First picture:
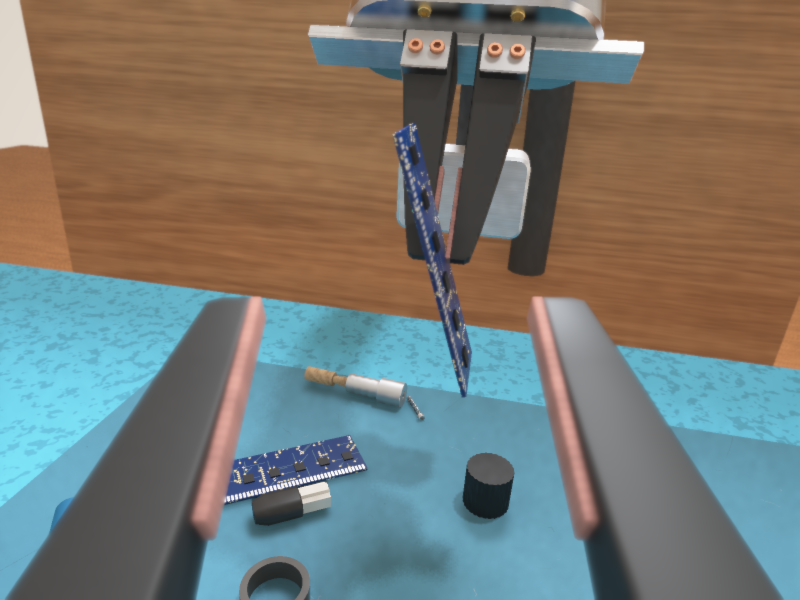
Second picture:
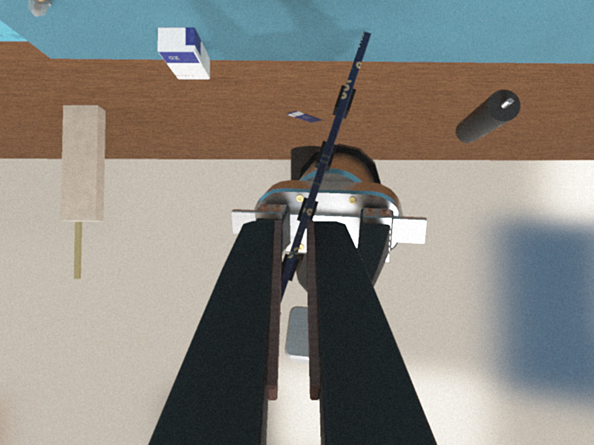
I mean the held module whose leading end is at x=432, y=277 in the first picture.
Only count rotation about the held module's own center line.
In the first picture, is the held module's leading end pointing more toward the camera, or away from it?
toward
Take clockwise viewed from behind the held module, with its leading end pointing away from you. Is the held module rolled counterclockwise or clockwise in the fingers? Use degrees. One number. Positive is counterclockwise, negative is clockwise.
-19
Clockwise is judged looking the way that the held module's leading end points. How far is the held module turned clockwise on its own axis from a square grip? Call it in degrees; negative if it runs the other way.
19
